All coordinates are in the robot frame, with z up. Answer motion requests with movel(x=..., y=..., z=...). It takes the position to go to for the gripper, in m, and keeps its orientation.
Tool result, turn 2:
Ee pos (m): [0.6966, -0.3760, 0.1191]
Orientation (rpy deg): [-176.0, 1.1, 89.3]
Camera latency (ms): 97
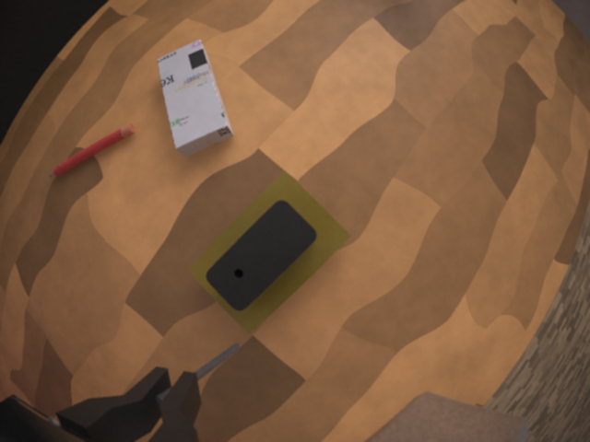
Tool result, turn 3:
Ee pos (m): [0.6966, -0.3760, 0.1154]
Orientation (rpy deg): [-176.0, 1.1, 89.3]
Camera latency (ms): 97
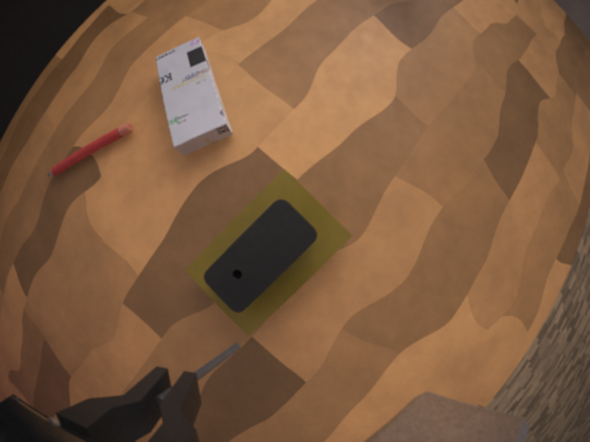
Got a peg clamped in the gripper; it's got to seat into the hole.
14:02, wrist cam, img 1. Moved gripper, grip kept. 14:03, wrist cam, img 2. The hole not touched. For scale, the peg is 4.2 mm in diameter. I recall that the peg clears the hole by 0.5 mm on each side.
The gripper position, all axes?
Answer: [0.6966, -0.3760, 0.1154]
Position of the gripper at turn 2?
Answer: [0.6966, -0.3760, 0.1191]
